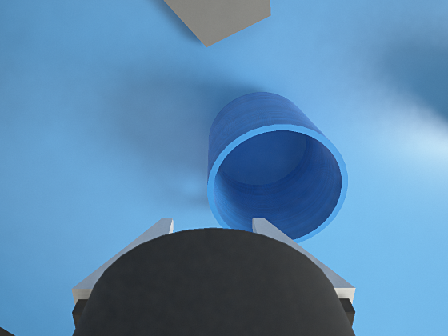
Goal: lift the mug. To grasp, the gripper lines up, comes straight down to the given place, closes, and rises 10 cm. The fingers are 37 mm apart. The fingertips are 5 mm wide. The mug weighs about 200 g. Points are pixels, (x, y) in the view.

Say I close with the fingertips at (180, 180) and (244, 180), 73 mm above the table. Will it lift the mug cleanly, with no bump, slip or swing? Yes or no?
Yes
